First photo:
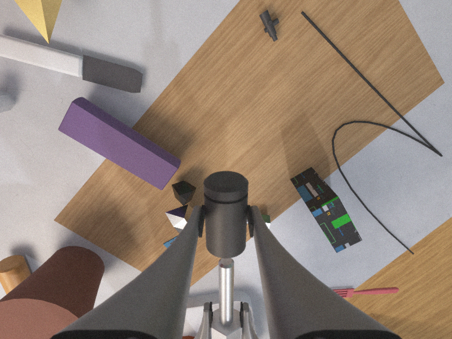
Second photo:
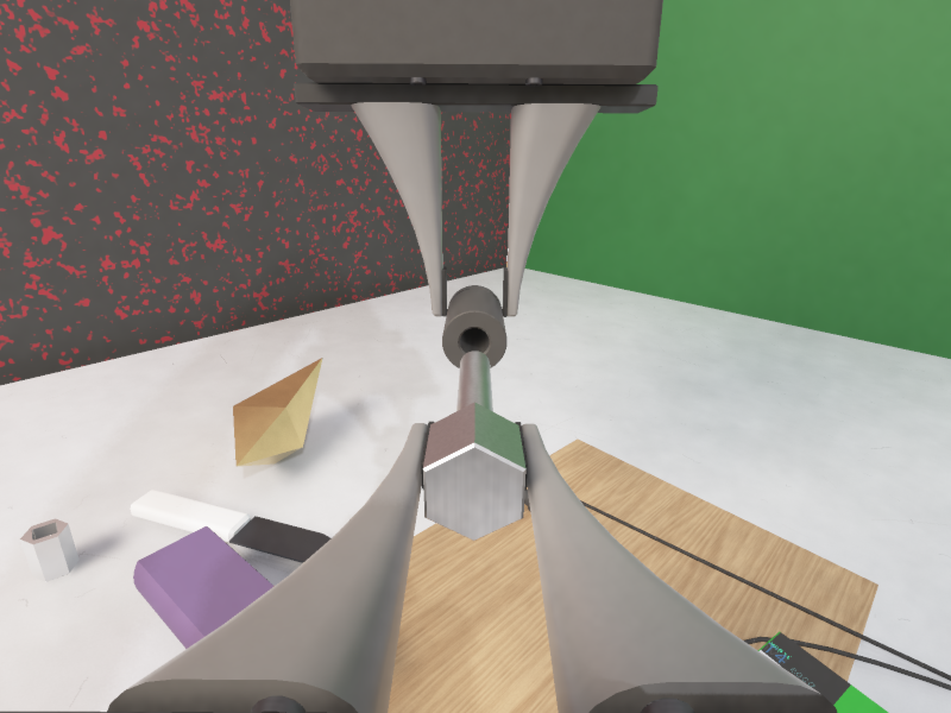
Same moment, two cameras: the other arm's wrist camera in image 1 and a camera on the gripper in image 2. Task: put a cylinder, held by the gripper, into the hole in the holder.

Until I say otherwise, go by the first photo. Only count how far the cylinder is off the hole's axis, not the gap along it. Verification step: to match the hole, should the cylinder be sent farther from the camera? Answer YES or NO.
NO
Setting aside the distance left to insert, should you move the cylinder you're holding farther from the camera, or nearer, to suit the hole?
Nearer
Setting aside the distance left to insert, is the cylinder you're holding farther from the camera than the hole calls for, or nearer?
Farther
